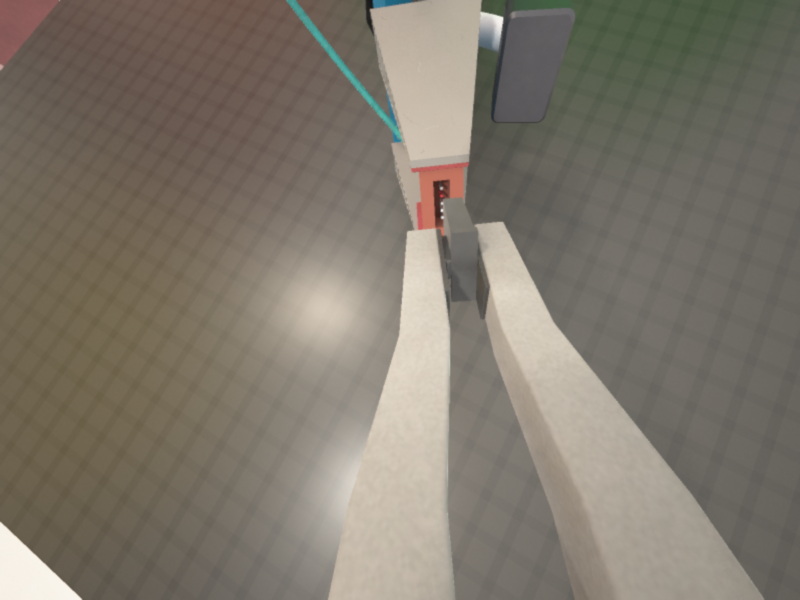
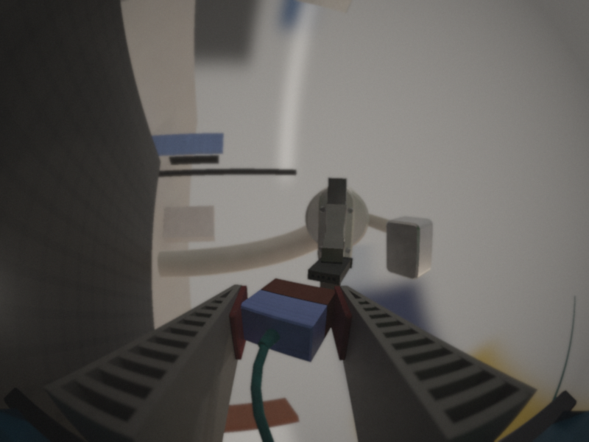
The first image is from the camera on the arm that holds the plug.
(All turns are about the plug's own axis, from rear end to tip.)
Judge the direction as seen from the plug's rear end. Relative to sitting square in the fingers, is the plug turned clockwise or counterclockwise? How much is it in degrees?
0°
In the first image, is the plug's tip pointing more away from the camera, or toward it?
Away
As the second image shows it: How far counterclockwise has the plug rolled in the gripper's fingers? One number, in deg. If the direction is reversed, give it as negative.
0
